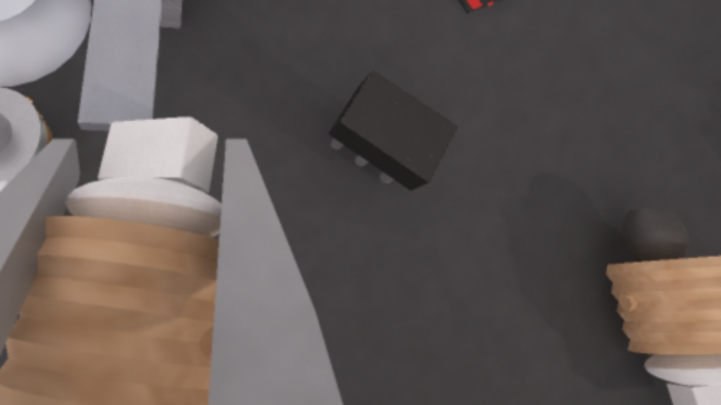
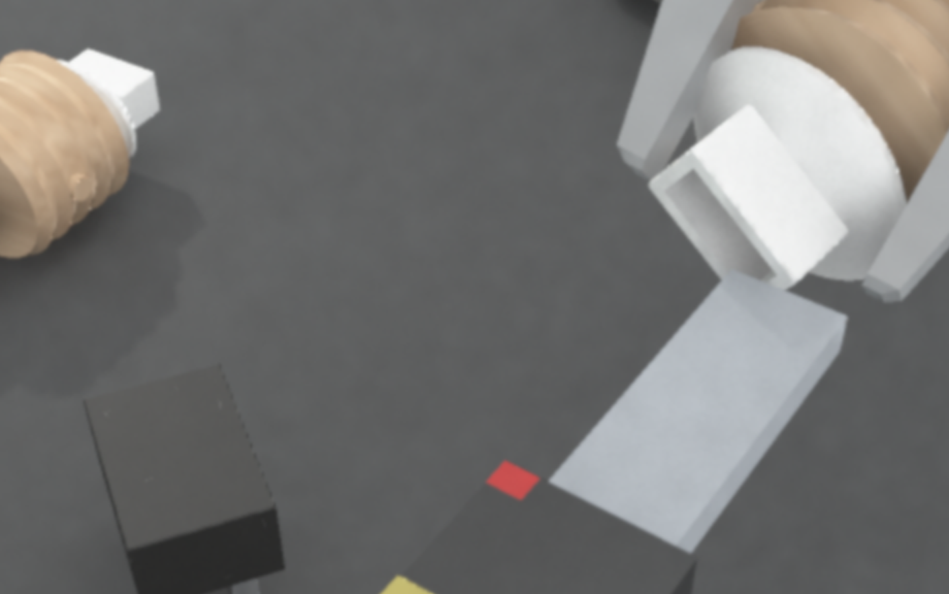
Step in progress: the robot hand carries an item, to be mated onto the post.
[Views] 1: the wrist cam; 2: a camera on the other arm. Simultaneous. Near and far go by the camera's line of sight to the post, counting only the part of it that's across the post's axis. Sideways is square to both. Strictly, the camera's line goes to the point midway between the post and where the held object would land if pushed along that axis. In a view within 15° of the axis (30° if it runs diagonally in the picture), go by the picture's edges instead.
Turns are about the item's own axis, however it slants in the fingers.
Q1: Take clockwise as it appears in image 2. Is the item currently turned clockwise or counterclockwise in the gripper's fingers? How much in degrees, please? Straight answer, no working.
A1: 28 degrees clockwise
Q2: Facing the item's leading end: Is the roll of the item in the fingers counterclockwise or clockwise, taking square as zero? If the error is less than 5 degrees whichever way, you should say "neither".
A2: Clockwise
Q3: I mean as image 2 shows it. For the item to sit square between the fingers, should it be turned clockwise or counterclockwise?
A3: Counterclockwise
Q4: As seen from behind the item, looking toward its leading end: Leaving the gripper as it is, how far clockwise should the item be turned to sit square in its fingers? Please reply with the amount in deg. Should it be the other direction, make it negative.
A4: 28
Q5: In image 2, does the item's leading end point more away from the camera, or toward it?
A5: Toward
